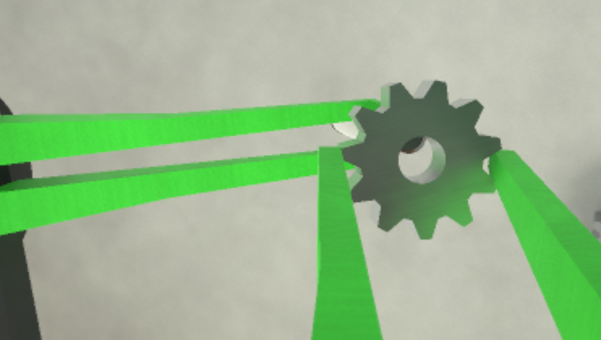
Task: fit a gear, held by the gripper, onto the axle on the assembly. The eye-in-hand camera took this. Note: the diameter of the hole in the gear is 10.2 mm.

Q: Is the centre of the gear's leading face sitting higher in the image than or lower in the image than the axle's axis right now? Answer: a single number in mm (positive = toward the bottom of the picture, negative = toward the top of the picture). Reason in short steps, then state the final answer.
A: Leading end at [410, 154], axle at [409, 136]
Gap along the axis ≈ 0.7 mm
Pushed straight on, it lands at [409, 154]
Its miss has a component of 17.6 px toward the bottom of the picture
Scale that way ≈ 4.3 px/mm
Offset = 17.6 / 4.3 = 4.1 mm
Answer: 4.1
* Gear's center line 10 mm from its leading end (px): [417, 158]
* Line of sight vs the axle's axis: 11°
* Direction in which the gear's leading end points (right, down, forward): [-0.01, -0.08, 1.00]
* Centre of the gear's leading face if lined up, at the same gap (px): [410, 137]
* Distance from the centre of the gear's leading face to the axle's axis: 4.1 mm
